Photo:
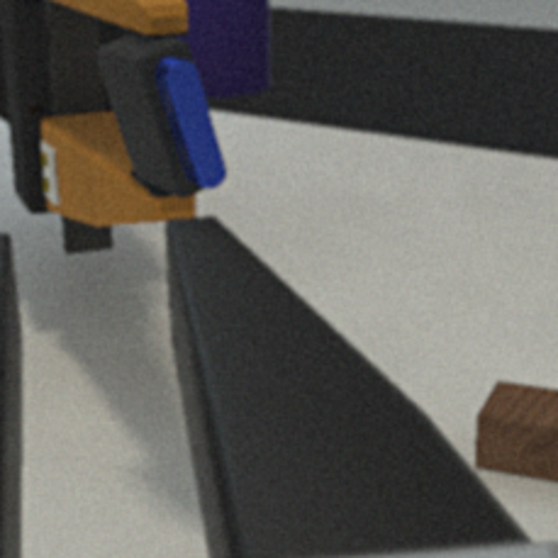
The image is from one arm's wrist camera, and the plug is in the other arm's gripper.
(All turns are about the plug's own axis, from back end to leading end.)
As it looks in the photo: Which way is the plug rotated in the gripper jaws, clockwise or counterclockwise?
counterclockwise
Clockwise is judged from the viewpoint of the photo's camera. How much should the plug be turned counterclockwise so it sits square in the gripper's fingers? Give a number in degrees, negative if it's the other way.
-15
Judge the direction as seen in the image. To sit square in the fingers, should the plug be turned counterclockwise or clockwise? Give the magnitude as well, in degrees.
15 deg clockwise
